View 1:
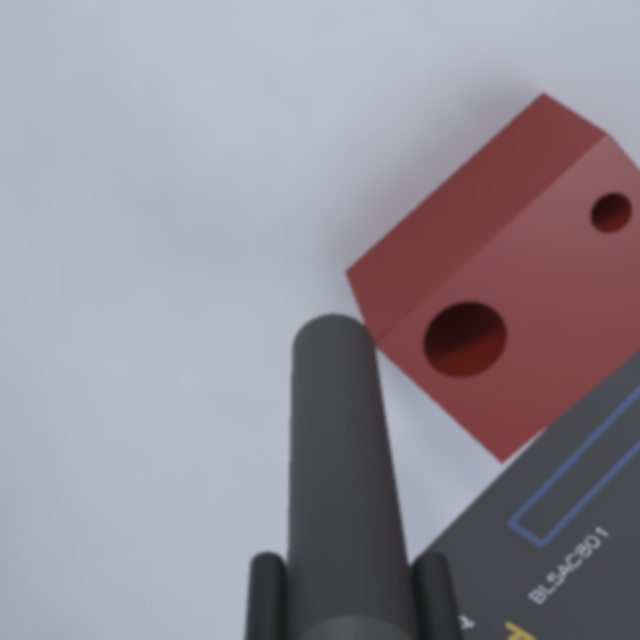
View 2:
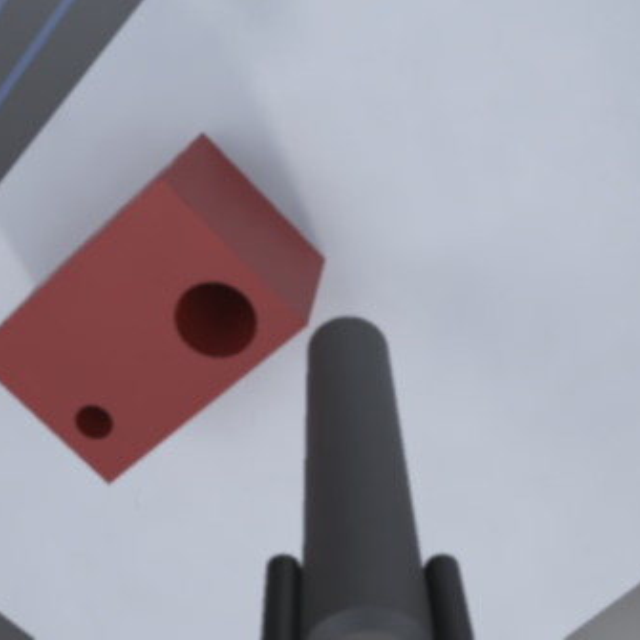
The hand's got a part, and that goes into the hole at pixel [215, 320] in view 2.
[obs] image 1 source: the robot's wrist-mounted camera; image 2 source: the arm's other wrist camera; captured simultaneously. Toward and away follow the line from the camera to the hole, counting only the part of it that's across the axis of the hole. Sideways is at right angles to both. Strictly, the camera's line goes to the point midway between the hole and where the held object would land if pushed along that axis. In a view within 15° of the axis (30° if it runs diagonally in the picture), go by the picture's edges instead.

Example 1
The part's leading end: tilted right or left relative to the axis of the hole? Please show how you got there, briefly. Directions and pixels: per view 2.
Leading end at [347, 348]
50 mm back along its center line: [357, 492]
If it were straight, that would be at [323, 491]
The difference has a component of 32.3 px right
At about 5.88 px/mm, that's 32.3 / 5.88 = 5.5 mm
Its tail end leans asin(5.5 / 50) = 6° that way, so its leading end points left
So: left

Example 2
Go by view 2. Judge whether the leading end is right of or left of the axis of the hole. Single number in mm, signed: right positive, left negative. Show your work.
Leading end at [347, 348], hole at [215, 320]
Gap along the axis ≈ 4.6 mm
Pushed straight in, it lands at [349, 338]
Its miss has a component of 132.8 px right
Scale that way ≈ 4.35 px/mm
Offset = 132.8 / 4.35 = 30.5 mm
So: +30.5
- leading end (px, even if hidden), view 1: [333, 346]
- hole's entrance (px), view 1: [465, 340]
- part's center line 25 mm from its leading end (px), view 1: [337, 411]
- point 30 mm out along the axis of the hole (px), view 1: [508, 414]
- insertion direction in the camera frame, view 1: [-0.11, -0.31, 0.94]
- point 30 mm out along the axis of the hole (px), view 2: [182, 389]
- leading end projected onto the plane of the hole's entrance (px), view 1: [330, 336]

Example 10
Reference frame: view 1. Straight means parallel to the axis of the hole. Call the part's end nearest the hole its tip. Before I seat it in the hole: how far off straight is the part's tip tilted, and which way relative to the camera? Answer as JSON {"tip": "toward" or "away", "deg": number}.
{"tip": "away", "deg": 3}

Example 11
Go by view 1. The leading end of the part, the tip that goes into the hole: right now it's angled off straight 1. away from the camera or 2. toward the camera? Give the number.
1

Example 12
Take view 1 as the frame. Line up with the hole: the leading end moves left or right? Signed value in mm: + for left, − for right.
-27.5

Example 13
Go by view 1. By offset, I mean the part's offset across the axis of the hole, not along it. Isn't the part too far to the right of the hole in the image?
No
